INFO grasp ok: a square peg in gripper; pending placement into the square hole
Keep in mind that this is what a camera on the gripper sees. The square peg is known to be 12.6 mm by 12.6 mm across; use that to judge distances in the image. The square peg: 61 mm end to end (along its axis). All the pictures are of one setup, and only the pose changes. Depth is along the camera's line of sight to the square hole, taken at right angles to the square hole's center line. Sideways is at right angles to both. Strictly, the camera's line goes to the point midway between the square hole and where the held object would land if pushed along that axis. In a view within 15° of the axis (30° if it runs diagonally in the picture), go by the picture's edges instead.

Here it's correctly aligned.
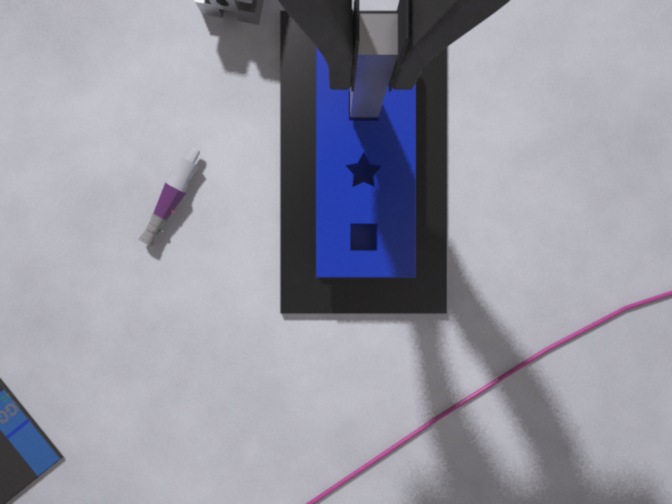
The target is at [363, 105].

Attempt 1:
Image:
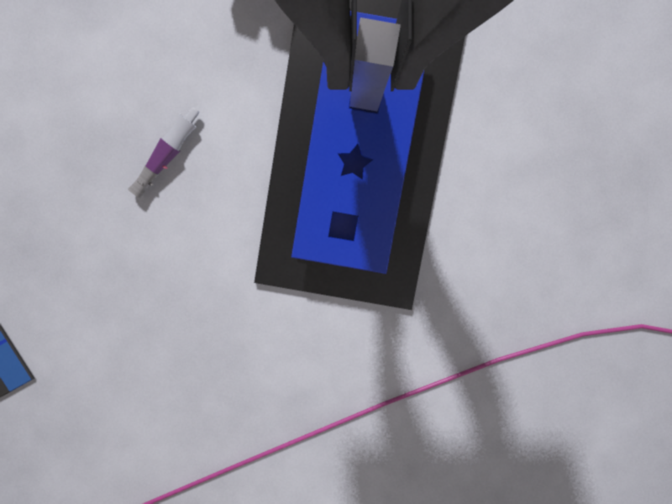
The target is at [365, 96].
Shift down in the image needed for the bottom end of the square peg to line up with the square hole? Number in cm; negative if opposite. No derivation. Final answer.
0.0

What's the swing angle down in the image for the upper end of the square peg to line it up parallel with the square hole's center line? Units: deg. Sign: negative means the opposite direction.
0

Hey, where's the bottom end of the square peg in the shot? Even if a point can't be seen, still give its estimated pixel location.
[366, 94]

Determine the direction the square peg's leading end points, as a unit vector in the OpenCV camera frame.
[0.02, -0.10, 0.99]

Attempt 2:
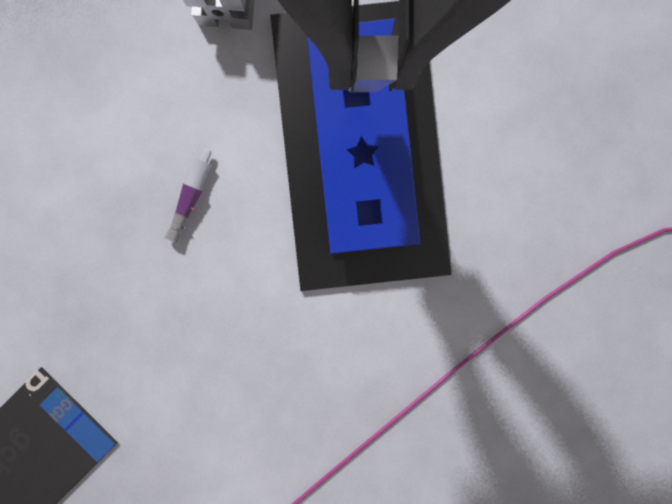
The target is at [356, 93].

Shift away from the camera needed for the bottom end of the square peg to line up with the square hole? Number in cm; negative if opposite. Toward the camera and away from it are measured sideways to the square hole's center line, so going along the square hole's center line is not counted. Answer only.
0.1

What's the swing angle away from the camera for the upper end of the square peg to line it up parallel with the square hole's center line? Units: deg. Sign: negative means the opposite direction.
16

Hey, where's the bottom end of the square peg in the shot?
[363, 76]

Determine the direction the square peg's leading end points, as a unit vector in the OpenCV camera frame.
[-0.01, -0.30, 0.96]

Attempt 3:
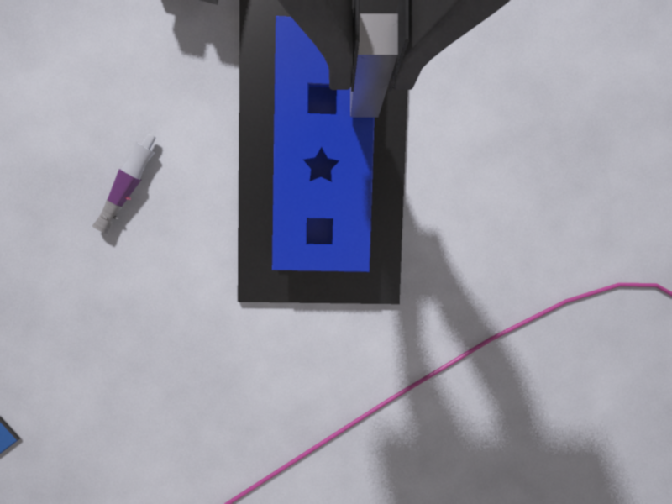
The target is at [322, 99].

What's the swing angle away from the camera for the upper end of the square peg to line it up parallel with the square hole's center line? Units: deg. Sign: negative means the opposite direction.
-4

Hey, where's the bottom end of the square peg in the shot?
[364, 103]

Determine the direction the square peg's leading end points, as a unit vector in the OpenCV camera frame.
[0.00, 0.00, 1.00]

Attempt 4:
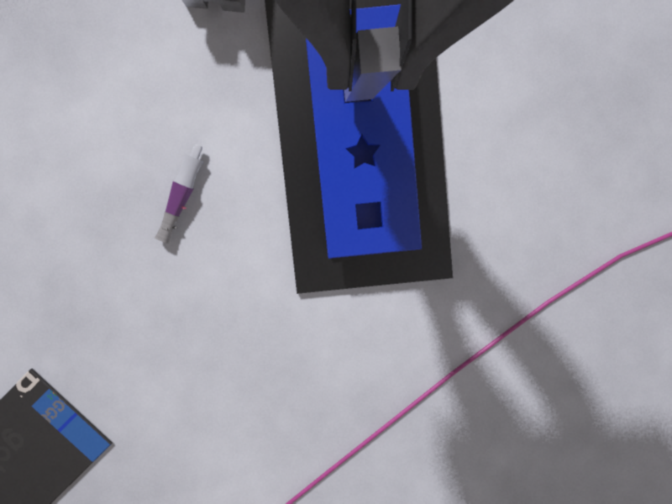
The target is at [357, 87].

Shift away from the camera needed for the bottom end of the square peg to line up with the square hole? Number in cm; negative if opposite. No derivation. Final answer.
0.2

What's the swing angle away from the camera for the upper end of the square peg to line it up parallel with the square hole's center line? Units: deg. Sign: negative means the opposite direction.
6

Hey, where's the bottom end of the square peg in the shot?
[357, 85]

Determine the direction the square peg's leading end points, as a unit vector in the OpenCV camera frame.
[-0.06, -0.20, 0.98]

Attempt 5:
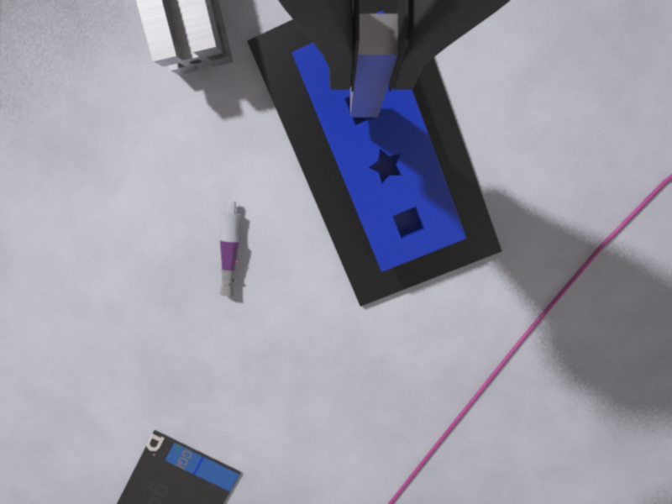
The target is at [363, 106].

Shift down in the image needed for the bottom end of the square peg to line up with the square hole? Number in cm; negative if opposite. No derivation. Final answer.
0.0

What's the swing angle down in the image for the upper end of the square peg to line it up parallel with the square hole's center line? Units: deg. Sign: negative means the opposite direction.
11

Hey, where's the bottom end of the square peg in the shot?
[364, 103]

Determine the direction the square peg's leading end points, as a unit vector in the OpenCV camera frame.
[0.00, 0.00, 1.00]

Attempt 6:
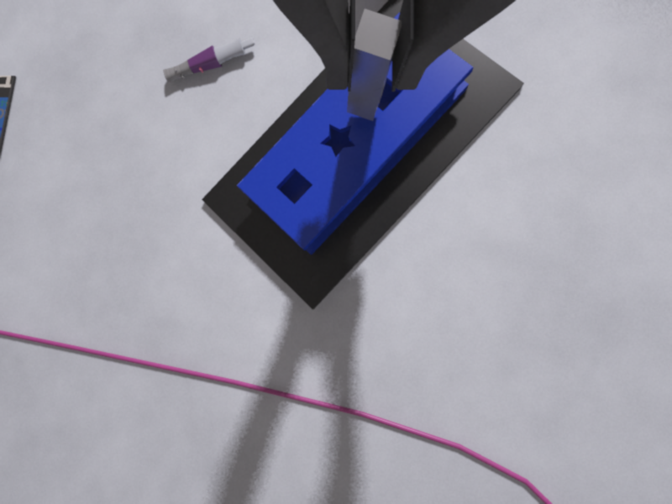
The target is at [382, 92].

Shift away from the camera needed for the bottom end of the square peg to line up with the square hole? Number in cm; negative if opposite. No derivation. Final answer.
0.8

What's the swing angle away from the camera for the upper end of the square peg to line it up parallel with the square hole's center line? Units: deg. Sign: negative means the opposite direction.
9

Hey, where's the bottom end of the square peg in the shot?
[364, 103]

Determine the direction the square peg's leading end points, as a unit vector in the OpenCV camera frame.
[0.00, 0.00, 1.00]

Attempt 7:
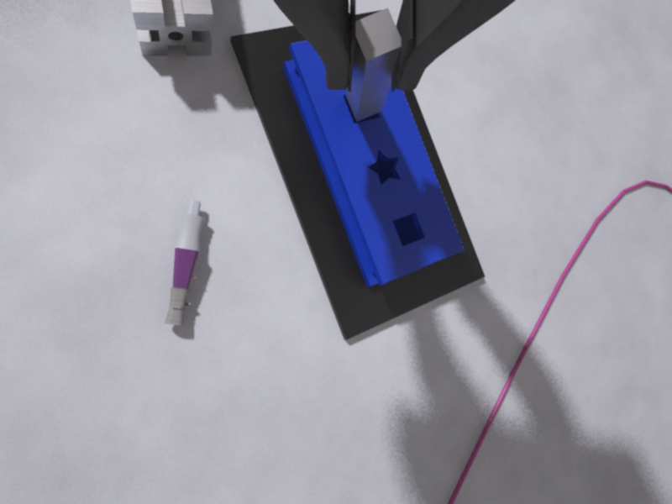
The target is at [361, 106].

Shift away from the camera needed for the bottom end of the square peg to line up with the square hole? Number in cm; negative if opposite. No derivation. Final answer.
0.0

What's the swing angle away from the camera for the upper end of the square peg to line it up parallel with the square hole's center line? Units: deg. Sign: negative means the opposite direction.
17

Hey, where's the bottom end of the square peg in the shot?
[364, 103]

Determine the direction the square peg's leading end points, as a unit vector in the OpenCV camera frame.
[0.00, 0.00, 1.00]
